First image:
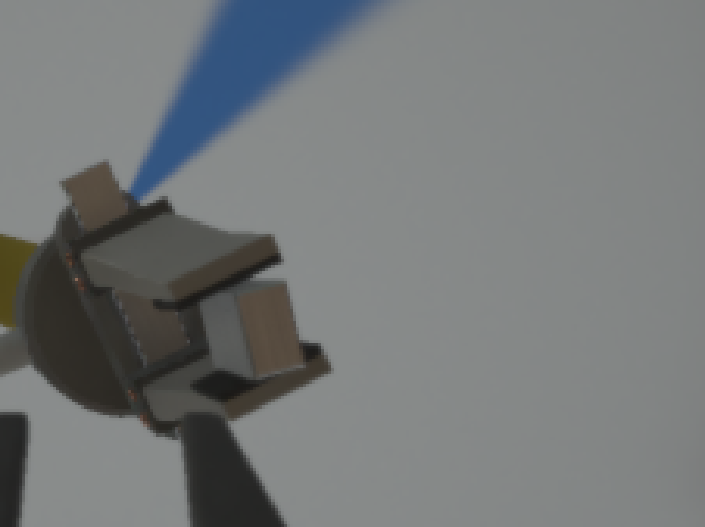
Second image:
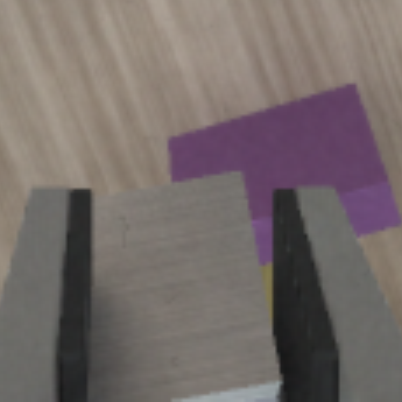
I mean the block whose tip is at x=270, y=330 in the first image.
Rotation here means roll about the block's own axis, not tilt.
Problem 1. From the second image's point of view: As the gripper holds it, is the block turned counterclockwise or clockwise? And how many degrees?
counterclockwise, 10°

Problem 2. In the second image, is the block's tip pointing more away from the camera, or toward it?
away
